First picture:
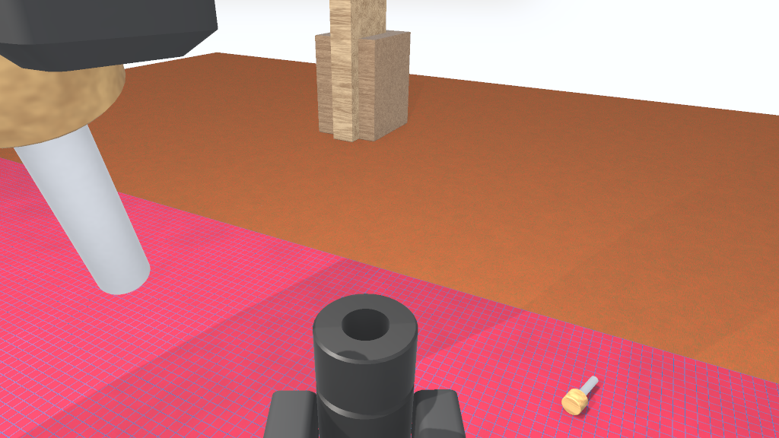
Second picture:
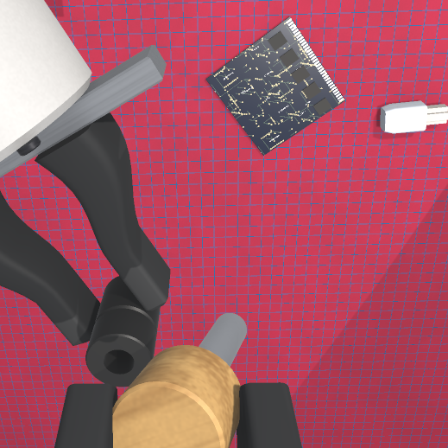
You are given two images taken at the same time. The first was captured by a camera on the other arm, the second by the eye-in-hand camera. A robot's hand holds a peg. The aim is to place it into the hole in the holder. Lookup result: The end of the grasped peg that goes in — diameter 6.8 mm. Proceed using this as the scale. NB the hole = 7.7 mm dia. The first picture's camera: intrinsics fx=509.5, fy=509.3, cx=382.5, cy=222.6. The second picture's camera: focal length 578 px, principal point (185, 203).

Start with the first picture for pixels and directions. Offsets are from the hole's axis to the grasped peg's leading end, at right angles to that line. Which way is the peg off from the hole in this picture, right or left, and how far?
Left, 33.0 mm
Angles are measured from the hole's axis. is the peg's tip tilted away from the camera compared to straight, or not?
yes
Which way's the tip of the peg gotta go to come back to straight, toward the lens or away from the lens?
Toward
